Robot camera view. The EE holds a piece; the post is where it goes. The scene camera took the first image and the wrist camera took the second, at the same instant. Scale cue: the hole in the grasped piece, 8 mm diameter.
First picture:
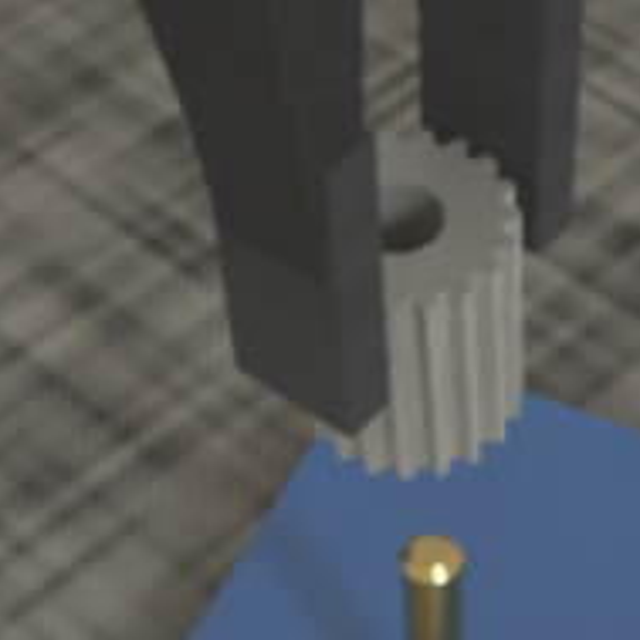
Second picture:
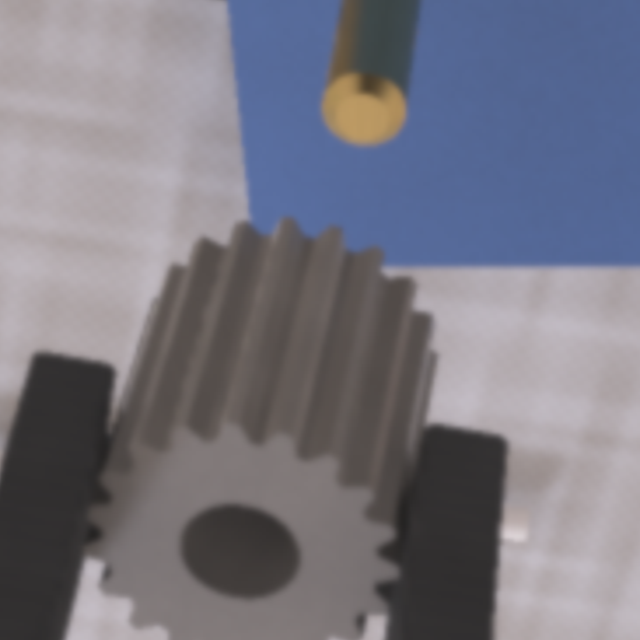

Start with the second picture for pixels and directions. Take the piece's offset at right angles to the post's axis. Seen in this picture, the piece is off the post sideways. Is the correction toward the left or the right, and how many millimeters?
Toward the right, 2.3 mm

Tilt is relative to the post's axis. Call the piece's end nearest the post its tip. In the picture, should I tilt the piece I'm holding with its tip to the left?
Yes
